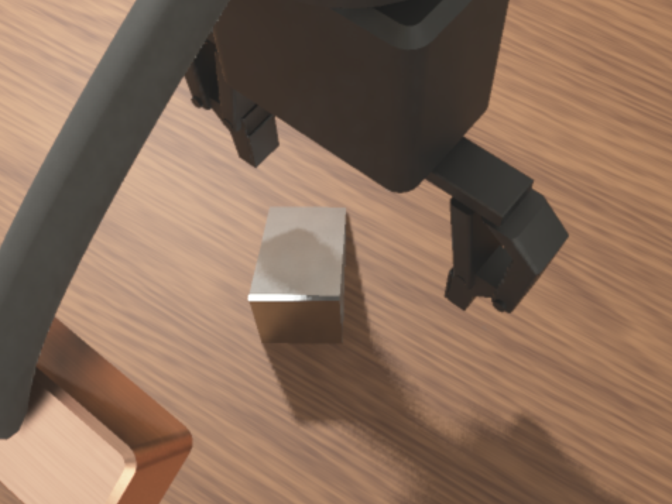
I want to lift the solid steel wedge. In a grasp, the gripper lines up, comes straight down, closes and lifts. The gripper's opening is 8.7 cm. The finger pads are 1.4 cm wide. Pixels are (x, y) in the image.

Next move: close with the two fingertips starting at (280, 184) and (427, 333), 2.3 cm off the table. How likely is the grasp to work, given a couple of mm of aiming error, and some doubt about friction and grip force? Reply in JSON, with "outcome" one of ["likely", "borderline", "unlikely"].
{"outcome": "unlikely"}
